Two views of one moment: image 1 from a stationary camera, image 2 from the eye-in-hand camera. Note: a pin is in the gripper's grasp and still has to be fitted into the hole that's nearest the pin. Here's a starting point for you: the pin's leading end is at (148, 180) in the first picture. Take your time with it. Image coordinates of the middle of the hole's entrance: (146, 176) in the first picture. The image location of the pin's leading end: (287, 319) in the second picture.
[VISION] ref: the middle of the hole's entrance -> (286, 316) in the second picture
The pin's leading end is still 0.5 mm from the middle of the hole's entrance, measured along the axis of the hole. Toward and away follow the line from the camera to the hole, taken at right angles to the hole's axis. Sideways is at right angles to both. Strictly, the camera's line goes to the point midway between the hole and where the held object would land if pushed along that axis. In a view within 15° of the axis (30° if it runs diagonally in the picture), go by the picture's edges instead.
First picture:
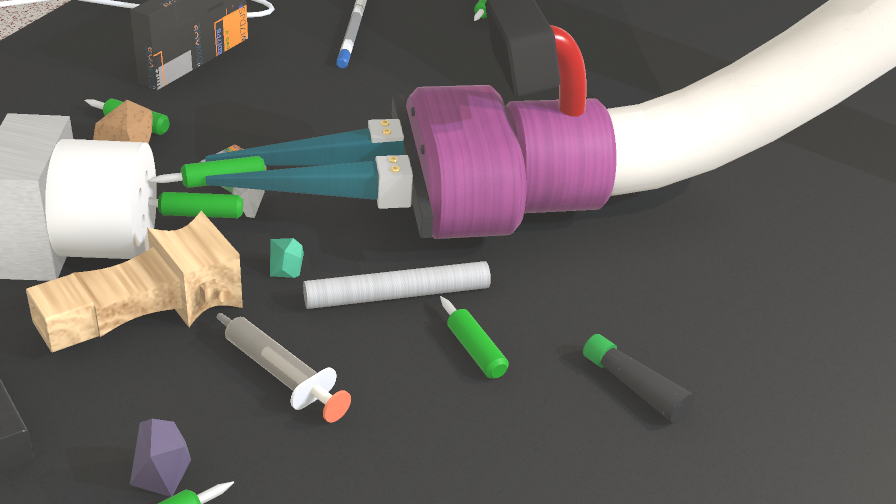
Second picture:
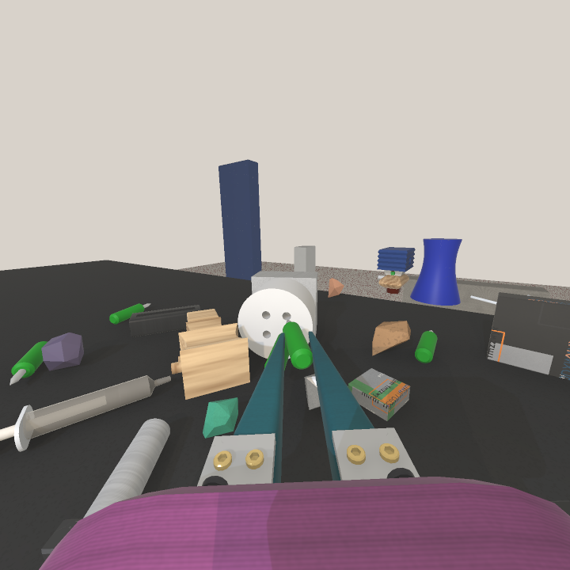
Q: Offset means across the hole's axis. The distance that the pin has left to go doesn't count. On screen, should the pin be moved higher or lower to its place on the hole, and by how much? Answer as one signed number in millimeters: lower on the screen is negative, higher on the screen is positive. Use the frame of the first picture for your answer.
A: +1.8 mm
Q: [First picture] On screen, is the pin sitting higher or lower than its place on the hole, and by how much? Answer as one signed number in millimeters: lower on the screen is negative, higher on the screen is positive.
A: -1.8 mm
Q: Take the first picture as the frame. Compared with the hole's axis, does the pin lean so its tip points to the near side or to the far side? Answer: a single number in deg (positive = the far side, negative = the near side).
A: -14
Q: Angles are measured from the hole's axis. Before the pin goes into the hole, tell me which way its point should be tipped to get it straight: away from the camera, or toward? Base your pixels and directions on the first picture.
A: Away
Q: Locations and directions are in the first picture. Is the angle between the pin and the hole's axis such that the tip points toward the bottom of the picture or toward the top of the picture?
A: Down
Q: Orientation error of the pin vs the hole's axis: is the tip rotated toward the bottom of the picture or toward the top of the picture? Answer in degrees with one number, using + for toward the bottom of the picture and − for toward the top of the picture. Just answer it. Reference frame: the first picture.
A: +9
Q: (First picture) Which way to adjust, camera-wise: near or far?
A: Near.
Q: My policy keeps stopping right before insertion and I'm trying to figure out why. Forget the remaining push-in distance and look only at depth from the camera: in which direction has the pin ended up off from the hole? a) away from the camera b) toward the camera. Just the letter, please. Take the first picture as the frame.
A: a
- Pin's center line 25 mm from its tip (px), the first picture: (199, 174)
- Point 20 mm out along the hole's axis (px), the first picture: (187, 178)
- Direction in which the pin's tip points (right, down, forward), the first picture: [-0.95, 0.14, -0.29]
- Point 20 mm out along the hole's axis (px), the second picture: (281, 326)
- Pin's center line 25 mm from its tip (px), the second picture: (293, 334)
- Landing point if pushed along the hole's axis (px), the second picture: (287, 319)
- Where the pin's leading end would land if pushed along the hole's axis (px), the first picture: (147, 180)
